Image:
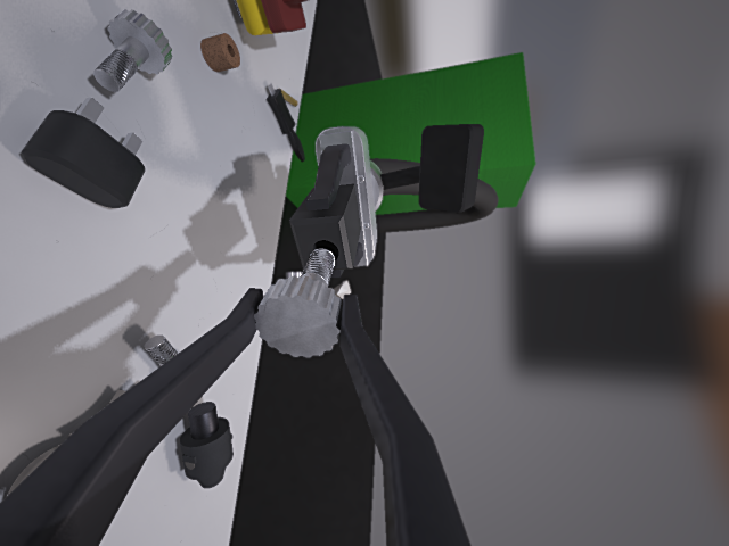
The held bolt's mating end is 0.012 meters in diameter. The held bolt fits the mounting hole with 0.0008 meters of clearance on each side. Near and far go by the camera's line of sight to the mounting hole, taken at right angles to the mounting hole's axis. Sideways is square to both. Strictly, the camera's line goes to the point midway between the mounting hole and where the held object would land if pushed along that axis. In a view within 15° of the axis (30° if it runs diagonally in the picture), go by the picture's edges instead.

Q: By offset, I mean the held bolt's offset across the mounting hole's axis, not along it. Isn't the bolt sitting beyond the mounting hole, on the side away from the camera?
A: No
